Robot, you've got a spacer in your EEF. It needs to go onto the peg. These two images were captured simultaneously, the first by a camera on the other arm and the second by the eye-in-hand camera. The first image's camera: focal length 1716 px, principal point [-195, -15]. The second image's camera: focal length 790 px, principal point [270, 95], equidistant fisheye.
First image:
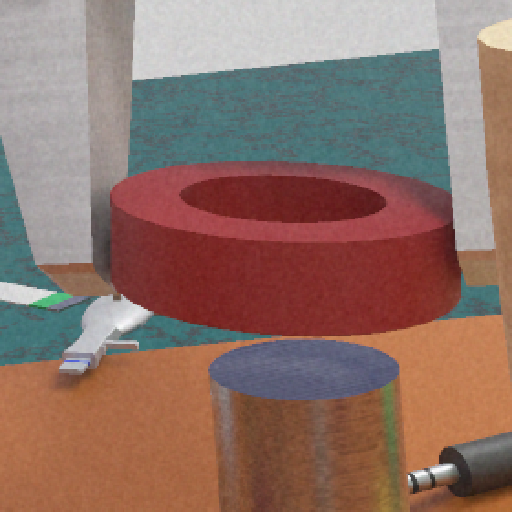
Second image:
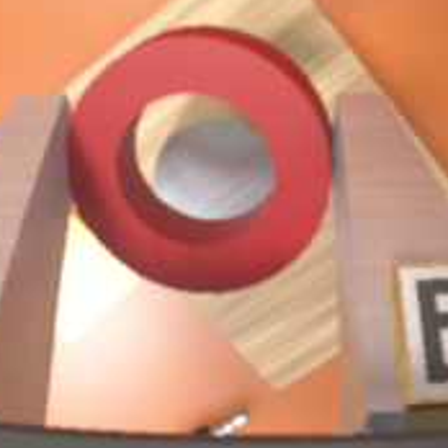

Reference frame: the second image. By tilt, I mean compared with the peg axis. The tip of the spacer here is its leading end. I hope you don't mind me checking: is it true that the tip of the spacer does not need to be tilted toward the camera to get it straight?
Yes
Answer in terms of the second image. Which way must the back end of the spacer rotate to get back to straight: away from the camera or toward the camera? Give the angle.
Toward the camera, 2°
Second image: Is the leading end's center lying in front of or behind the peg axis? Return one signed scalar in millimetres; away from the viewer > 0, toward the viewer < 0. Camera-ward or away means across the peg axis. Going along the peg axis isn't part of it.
-9.3
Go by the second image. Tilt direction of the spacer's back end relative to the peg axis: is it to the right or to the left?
Left
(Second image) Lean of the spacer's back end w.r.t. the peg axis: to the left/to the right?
Left
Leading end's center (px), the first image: [280, 284]
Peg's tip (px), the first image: [302, 368]
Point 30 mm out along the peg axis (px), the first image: [284, 123]
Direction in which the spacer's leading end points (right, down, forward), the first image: [0.02, 0.99, 0.12]
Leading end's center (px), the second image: [207, 150]
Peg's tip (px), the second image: [216, 181]
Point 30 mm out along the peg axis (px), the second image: [192, 255]
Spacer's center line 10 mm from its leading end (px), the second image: [193, 172]
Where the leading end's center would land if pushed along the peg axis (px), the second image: [217, 126]
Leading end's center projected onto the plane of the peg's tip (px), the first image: [289, 396]
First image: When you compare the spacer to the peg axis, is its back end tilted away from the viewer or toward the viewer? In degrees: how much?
0°
